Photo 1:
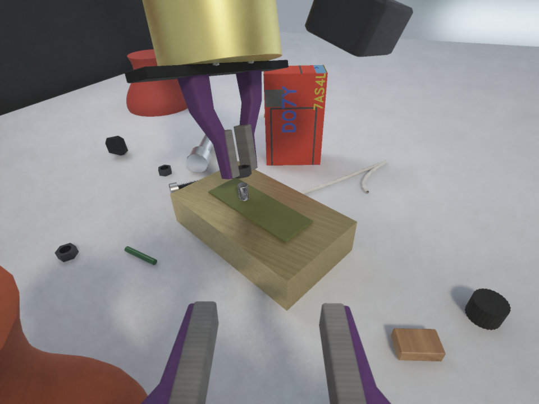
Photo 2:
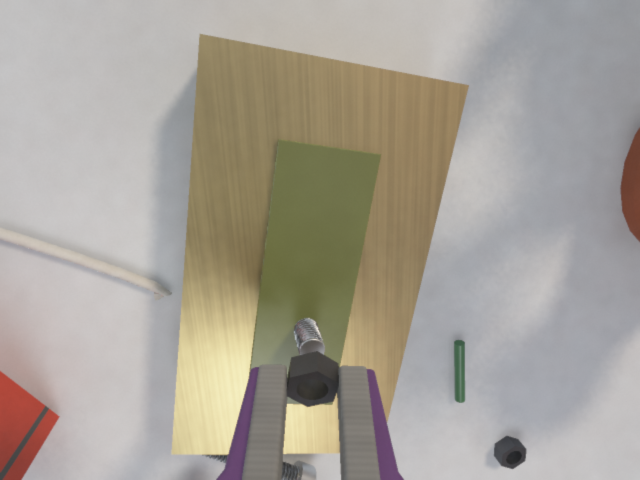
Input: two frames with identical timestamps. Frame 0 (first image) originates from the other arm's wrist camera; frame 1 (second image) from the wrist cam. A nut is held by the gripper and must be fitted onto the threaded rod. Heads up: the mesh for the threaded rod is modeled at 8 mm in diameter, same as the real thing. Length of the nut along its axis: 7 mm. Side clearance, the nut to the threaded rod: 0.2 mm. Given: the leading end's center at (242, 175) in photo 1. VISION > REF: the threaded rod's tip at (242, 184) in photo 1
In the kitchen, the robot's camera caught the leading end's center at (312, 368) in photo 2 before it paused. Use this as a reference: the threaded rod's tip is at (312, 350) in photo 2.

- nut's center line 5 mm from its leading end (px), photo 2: (312, 384)
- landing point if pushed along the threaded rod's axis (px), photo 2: (308, 353)
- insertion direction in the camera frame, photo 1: [0.02, 0.80, 0.60]
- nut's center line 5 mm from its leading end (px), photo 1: (241, 169)

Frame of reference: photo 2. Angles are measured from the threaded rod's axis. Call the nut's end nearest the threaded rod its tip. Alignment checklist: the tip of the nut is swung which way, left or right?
right
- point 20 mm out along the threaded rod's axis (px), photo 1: (240, 162)
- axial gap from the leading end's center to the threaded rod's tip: 7 mm
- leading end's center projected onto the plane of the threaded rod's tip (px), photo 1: (243, 184)

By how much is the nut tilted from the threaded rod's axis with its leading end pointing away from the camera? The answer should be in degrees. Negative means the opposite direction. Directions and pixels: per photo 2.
-13

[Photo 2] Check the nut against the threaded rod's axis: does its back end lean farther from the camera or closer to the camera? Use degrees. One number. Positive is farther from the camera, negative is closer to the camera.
+13

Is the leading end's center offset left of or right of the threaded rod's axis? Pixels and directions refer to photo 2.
left

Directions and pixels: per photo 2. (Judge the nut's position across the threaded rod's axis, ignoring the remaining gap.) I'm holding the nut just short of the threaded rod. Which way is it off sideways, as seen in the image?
Left.
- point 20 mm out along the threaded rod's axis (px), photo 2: (325, 397)

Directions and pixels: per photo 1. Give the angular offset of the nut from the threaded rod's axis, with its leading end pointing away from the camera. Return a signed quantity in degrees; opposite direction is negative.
-17

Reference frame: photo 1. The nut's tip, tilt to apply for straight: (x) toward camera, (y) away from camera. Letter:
y
